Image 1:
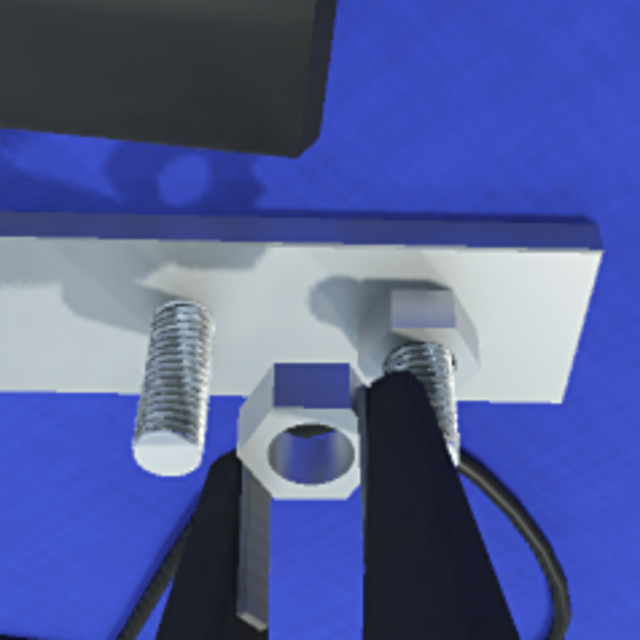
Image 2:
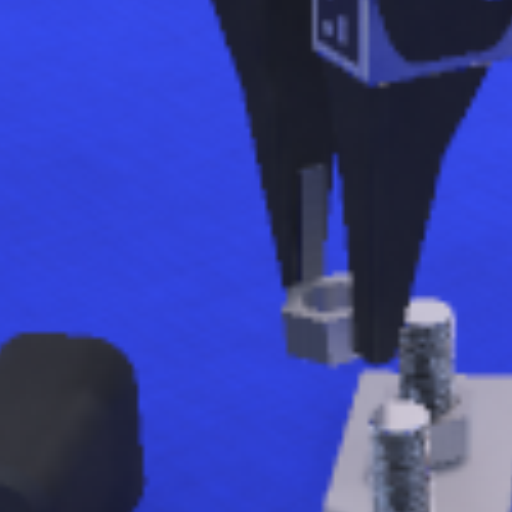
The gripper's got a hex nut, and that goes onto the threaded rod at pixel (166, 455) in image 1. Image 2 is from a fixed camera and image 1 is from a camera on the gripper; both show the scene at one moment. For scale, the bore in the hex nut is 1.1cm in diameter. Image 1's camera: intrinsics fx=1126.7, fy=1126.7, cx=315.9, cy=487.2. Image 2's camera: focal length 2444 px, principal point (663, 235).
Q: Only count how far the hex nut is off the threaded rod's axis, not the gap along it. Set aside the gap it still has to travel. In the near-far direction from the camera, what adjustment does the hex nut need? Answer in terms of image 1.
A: Move it farther from the camera.

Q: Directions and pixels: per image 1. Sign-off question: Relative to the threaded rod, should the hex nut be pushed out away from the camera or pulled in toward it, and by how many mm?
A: Out away from the camera, 14 mm

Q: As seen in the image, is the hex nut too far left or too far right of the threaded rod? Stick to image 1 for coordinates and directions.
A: Too far right

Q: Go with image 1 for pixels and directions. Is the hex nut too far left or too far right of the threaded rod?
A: right

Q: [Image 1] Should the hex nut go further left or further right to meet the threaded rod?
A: left

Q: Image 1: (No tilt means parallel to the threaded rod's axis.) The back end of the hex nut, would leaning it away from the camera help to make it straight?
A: Yes

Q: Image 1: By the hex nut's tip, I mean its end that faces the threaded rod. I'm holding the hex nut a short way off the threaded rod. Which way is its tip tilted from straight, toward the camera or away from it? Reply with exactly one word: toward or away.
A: away

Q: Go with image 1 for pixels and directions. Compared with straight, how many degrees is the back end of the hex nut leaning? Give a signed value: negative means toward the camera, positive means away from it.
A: -4.3°
